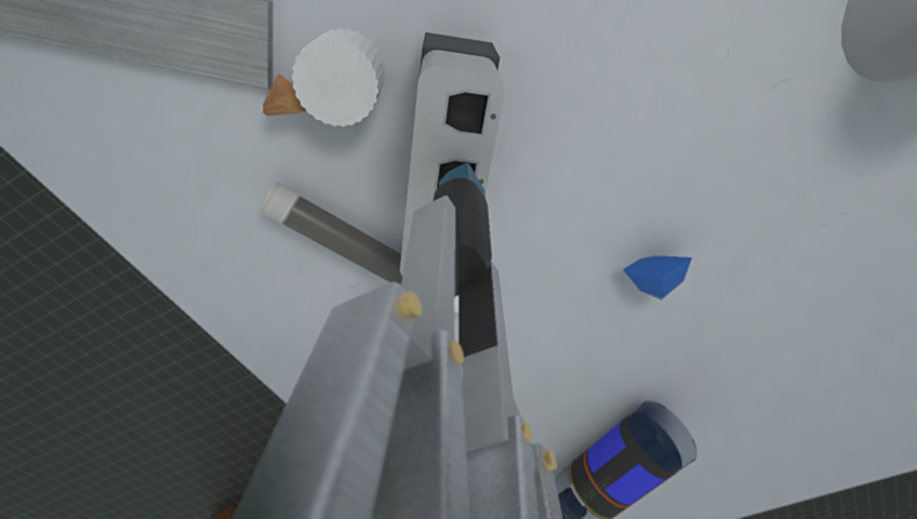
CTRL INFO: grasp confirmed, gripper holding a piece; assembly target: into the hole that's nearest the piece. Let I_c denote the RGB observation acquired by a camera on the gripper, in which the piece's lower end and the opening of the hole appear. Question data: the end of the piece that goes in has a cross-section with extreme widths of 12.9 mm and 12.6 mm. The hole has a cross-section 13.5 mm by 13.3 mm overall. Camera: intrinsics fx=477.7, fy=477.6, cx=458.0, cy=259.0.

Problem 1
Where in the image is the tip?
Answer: (460,183)
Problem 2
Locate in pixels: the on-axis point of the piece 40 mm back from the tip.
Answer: (461,255)
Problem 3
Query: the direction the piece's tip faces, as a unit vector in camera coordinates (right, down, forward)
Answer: [0.00, -0.65, 0.76]
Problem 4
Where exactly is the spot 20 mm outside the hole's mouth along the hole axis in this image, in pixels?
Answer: (457,202)
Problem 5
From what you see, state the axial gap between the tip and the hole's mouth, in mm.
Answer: 6.9 mm
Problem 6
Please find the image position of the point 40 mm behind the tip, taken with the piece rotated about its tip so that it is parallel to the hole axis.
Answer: (465,241)
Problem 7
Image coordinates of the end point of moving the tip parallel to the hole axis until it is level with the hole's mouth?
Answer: (460,175)
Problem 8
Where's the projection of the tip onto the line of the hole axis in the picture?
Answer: (456,185)
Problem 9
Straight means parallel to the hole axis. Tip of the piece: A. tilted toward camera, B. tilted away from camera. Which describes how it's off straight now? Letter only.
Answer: A
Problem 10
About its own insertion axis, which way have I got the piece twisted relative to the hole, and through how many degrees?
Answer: Counterclockwise, through 37.8 degrees.
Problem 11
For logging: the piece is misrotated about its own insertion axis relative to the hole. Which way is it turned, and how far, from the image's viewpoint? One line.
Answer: counterclockwise 37.8 degrees
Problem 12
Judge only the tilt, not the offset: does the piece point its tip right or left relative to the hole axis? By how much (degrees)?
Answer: right, 1.9 deg
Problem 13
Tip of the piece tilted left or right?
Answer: Right
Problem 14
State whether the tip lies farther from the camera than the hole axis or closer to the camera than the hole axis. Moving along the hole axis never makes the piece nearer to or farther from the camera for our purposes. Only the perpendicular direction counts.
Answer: closer
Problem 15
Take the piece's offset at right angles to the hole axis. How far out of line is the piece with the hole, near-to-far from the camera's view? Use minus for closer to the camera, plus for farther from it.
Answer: -0.8 mm
